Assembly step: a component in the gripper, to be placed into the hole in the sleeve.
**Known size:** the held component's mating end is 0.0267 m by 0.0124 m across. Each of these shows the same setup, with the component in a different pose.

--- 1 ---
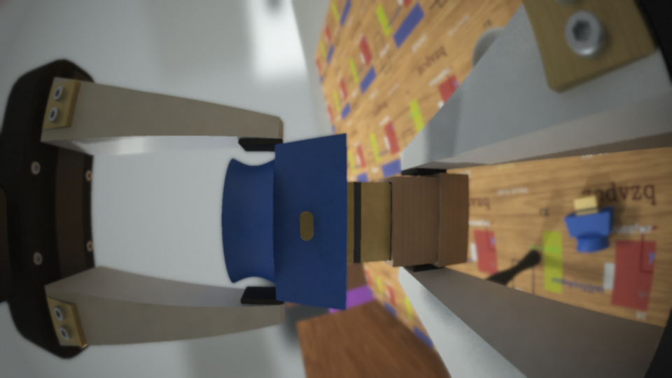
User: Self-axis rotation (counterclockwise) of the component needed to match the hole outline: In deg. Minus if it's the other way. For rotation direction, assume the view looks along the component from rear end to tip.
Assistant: 0.0
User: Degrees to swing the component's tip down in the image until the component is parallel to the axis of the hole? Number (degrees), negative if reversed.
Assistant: 0.0
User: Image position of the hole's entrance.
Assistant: [384, 220]
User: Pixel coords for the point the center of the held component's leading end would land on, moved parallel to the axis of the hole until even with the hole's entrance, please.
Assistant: [384, 220]
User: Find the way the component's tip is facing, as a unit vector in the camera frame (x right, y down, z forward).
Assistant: [0.98, 0.01, 0.18]

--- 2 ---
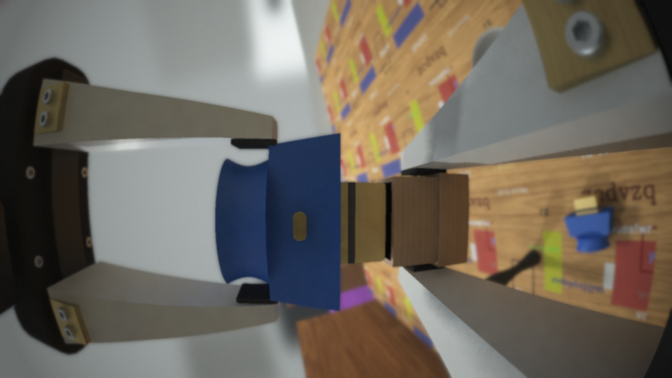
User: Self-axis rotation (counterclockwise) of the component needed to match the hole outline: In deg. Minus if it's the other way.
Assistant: 0.0
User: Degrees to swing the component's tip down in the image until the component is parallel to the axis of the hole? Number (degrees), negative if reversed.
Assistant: 0.0
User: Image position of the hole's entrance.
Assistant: [384, 220]
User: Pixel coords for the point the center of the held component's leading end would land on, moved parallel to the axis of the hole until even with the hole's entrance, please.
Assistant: [384, 220]
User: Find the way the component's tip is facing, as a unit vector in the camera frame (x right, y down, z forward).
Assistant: [0.98, 0.01, 0.18]

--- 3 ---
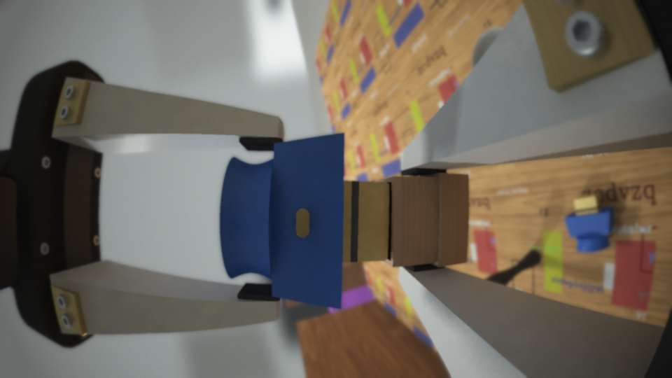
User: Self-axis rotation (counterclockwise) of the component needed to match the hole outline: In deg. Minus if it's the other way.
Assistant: -1.2
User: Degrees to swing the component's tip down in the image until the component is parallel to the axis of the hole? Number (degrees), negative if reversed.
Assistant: -1.3
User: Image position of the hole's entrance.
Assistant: [384, 220]
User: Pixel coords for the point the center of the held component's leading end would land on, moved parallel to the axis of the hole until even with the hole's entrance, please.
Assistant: [384, 220]
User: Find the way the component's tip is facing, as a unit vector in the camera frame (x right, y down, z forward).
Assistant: [0.99, 0.03, 0.14]

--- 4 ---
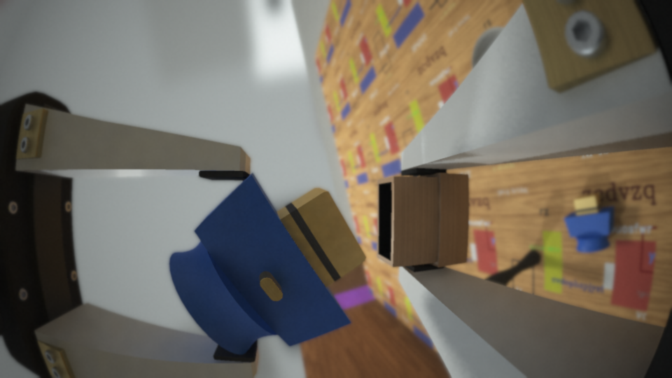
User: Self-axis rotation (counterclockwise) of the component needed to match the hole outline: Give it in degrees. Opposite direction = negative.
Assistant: +10.0
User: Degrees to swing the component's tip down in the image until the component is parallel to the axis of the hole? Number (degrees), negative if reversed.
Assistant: +32.3
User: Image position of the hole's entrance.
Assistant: [384, 220]
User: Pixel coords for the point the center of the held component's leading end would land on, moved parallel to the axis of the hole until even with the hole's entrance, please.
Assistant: [389, 220]
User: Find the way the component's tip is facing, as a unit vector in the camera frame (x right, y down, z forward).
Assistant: [0.83, -0.52, 0.20]

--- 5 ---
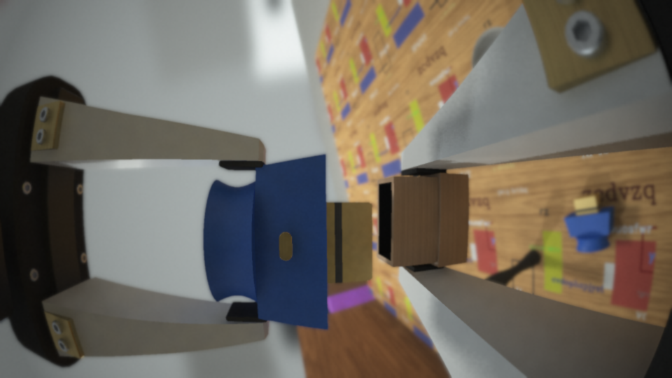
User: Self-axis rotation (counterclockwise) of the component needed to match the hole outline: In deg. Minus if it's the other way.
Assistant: -4.2
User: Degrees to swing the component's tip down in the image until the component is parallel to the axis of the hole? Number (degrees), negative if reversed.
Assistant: 0.0
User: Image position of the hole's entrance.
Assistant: [384, 220]
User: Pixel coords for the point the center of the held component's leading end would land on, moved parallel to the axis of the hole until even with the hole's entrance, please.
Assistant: [383, 239]
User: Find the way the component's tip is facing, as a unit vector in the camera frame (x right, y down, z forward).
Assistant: [0.98, 0.01, 0.18]

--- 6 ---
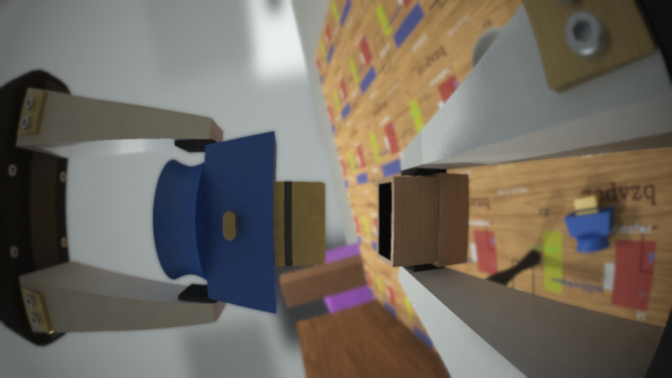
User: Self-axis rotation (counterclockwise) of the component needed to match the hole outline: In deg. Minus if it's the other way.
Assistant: 0.0
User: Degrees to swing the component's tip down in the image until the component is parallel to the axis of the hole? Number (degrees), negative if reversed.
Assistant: +0.1
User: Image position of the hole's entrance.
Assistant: [384, 220]
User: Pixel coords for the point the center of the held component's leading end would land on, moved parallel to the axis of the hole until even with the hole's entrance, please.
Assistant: [384, 220]
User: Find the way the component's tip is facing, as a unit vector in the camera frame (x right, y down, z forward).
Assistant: [0.98, 0.01, 0.18]

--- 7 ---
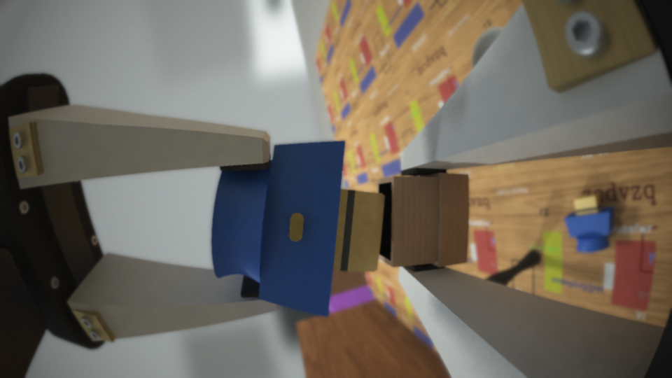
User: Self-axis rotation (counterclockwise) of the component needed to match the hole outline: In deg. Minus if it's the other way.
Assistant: -2.6
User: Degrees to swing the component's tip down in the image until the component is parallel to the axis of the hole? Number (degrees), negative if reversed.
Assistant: -6.0
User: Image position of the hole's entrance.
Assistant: [384, 220]
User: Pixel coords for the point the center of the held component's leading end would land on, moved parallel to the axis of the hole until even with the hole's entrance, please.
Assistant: [384, 231]
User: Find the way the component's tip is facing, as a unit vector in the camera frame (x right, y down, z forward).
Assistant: [0.98, 0.12, 0.18]

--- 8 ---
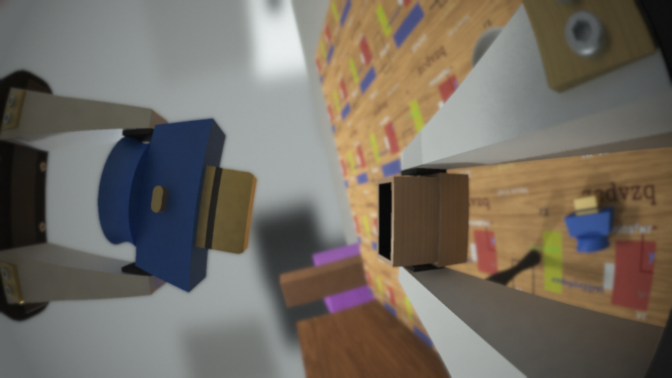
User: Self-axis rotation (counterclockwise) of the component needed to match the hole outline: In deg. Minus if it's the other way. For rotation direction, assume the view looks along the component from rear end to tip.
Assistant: -2.1
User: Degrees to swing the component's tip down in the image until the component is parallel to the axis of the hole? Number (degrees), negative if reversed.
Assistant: -8.0
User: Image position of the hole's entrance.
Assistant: [384, 220]
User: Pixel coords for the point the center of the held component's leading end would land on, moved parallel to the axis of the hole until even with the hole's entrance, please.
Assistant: [382, 213]
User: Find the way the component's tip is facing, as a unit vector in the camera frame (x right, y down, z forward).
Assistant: [0.97, 0.15, 0.18]
